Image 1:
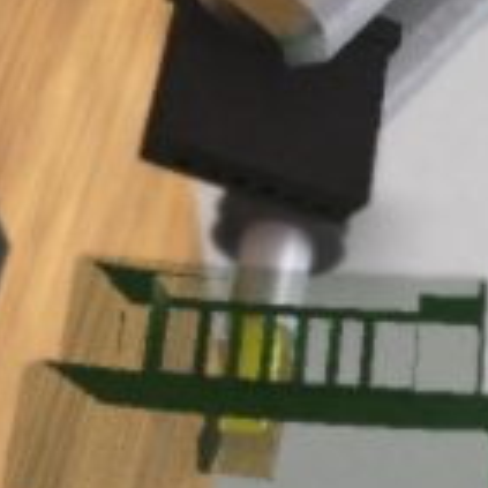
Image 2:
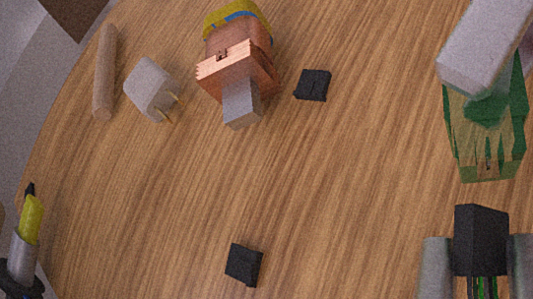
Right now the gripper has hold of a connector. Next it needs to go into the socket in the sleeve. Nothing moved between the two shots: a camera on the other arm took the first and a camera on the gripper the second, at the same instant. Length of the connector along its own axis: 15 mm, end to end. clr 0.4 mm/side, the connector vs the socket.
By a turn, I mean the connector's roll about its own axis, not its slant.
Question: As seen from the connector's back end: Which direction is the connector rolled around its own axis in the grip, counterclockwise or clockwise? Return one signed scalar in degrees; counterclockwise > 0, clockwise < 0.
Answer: 31
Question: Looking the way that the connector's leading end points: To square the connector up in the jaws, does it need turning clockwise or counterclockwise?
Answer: clockwise
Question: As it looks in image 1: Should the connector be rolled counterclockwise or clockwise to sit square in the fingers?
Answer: counterclockwise
